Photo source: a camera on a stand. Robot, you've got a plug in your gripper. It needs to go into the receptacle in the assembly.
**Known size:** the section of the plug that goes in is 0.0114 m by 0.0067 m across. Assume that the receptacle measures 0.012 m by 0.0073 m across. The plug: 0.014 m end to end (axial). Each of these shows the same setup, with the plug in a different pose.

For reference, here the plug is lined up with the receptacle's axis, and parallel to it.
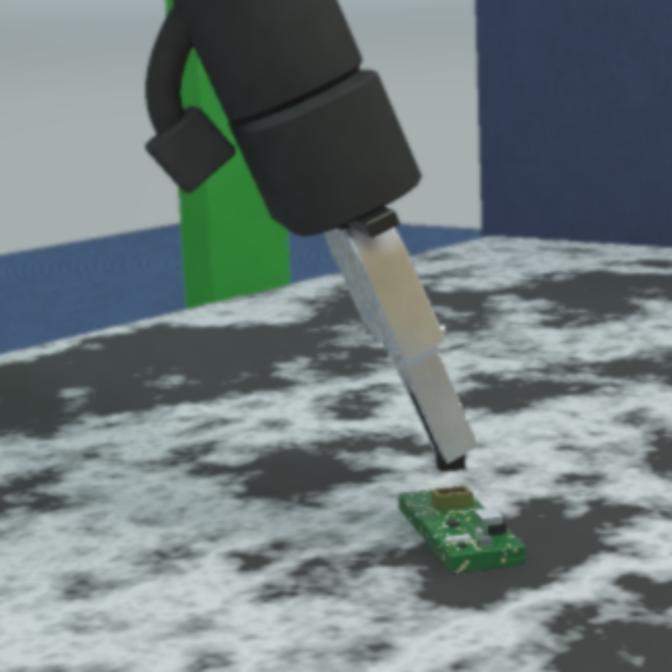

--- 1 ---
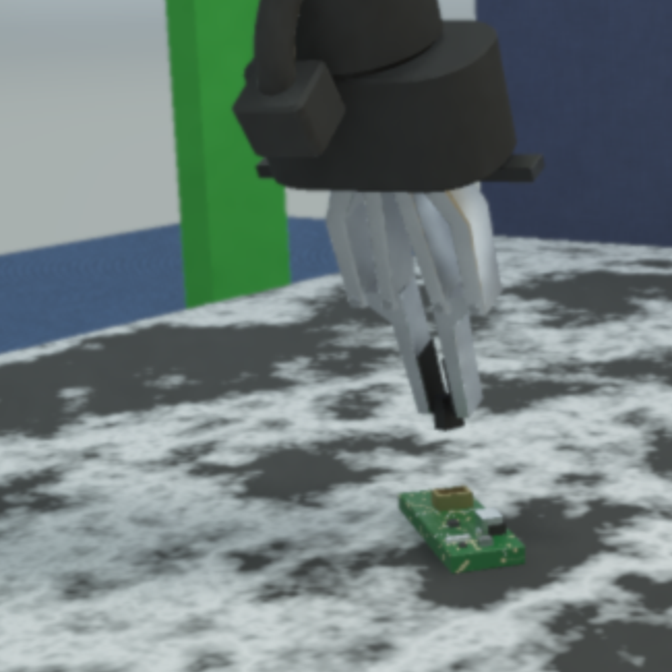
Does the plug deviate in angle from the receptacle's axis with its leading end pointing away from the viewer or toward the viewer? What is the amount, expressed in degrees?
3 degrees toward

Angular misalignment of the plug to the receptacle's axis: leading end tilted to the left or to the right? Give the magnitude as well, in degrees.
1 degree right

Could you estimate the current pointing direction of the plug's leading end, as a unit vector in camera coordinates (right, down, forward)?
[0.05, 0.99, 0.15]

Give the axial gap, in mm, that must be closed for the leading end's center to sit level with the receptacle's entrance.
26.4 mm

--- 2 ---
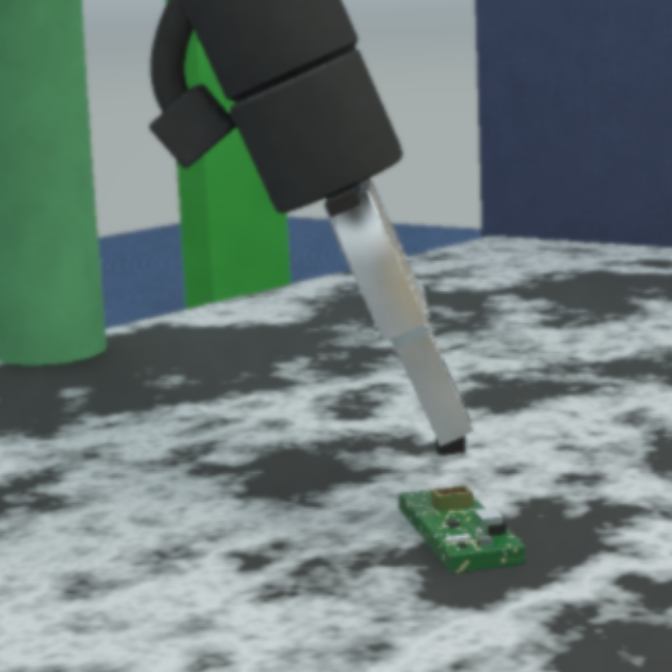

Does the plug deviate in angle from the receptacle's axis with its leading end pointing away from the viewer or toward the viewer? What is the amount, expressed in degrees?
0 degrees

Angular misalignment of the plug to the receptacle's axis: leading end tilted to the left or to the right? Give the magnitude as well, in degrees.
0 degrees

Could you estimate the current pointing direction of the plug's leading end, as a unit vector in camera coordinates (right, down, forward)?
[0.04, 0.98, 0.20]

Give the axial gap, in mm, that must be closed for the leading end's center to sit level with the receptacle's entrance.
16.4 mm

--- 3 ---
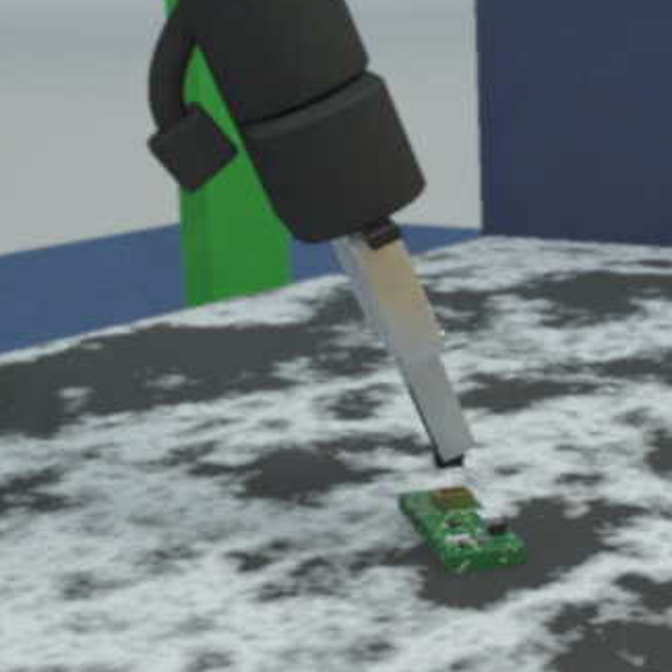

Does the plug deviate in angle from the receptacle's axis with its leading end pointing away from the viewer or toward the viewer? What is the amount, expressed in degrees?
4 degrees away

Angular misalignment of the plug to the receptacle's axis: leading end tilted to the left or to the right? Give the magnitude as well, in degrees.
1 degree left

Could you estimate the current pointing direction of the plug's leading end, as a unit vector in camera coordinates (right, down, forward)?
[0.02, 0.96, 0.27]

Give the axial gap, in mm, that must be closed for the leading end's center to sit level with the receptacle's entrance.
9.9 mm

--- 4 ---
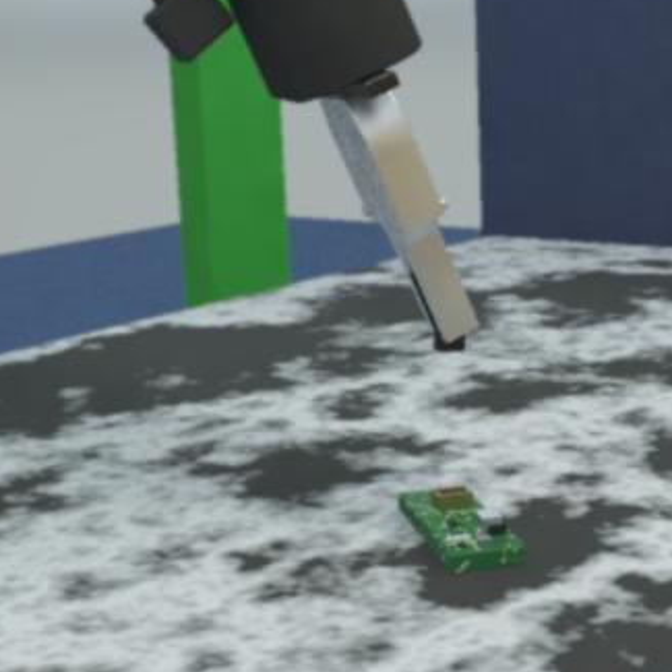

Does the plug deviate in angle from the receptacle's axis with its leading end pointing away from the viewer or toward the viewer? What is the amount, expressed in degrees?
2 degrees toward

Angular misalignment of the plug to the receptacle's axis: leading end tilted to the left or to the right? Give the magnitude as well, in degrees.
8 degrees left

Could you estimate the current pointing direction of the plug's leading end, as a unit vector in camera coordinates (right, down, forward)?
[-0.11, 0.98, 0.16]

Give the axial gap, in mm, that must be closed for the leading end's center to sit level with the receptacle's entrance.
58.5 mm
